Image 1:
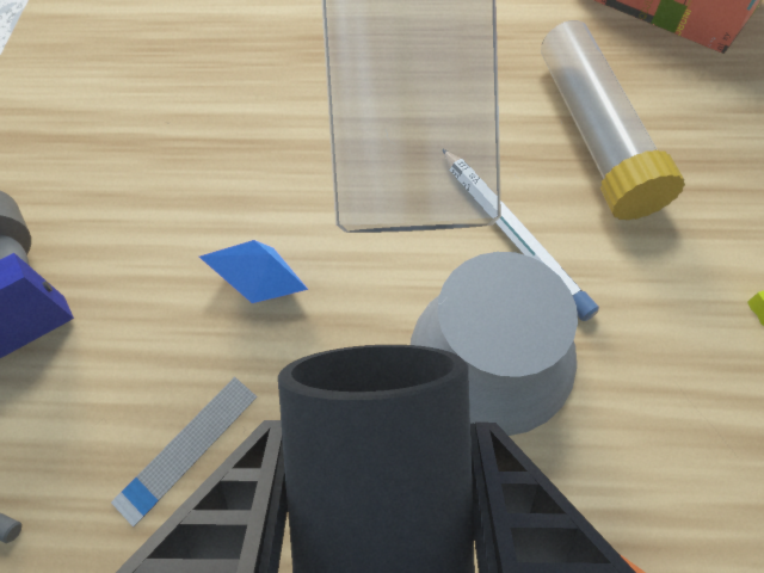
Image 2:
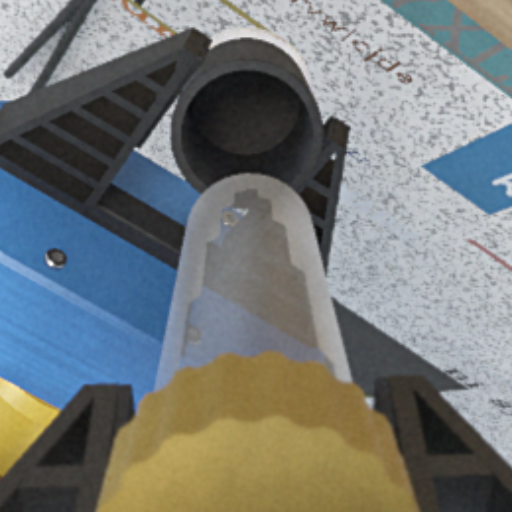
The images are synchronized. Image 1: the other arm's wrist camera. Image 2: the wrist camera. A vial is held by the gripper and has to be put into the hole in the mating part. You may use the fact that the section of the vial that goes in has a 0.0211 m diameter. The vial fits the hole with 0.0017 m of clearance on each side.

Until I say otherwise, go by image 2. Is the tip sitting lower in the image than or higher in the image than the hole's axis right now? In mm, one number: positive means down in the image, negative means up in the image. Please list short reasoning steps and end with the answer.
Tip at (249, 233), hole at (246, 135)
Gap along the axis ≈ 20.8 mm
Pushed straight in, it lands at (248, 200)
Its miss has a component of 65.3 px down in the image
Scale that way ≈ 5.23 px/mm
Offset = 65.3 / 5.23 = 12.5 mm
Final answer: 12.5

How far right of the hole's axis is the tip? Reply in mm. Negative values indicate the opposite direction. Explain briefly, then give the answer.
Tip at (249, 233), hole at (246, 135)
Gap along the axis ≈ 20.8 mm
Pushed straight in, it lands at (248, 200)
Its miss has a component of 1.8 px right
Scale that way ≈ 5.37 px/mm
Offset = 1.8 / 5.37 = 0.3 mm
Final answer: 0.3

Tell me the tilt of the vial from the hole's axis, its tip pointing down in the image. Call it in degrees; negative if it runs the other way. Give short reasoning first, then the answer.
Tip at (249, 233)
50 mm back along its center line: (252, 363)
If it were straight, that would be at (252, 363)
The difference has a component of 0.2 px up in the image
At about 8.13 px/mm, that's 0.2 / 8.13 = 0.0 mm
Its rear end leans asin(0.0 / 50) = 0° that way
Final answer: 0
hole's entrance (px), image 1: (372, 366)
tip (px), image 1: (417, 227)
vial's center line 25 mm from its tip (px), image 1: (409, 23)
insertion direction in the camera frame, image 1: [0.05, 0.99, 0.13]
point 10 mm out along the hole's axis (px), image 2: (247, 146)
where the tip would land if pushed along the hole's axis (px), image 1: (424, 384)
